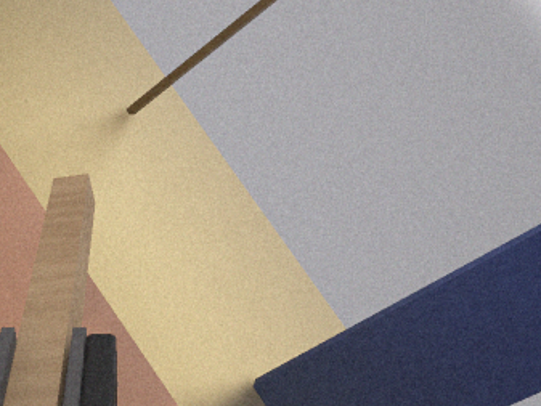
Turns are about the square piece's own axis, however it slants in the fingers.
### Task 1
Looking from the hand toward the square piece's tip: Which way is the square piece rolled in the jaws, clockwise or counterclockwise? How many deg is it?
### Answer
8.9 degrees counterclockwise
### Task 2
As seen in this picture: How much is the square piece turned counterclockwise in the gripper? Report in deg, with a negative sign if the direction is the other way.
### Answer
8.9
